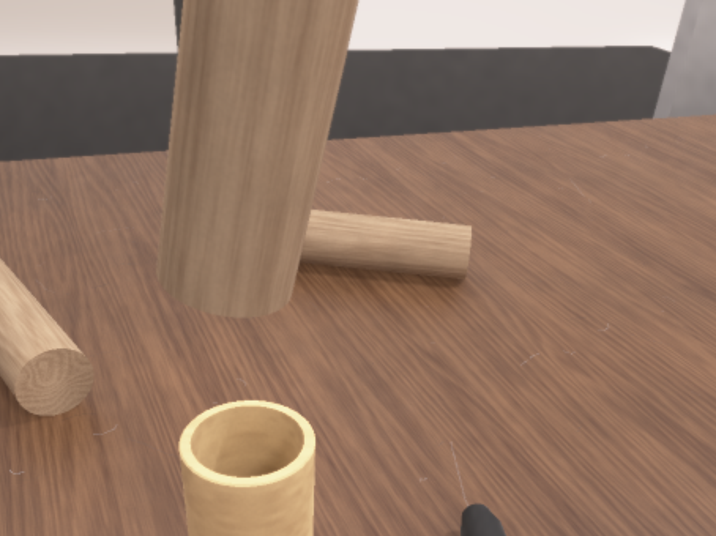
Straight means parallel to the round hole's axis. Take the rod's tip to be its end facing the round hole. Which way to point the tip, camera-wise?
Toward the camera.
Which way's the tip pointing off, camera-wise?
Away from the camera.
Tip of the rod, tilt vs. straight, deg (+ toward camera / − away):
-3.9°
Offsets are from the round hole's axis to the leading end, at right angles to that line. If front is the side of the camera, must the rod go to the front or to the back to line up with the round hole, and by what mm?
To the back, 4.3 mm.
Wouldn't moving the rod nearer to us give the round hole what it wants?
No
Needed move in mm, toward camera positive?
-4.3 mm
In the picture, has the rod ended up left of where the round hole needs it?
Yes
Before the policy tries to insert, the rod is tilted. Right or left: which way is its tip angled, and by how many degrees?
Left, 10.5 degrees
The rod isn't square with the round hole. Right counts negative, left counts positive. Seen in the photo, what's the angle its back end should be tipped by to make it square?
10.5°
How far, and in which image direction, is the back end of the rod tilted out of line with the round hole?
10.5° to the right
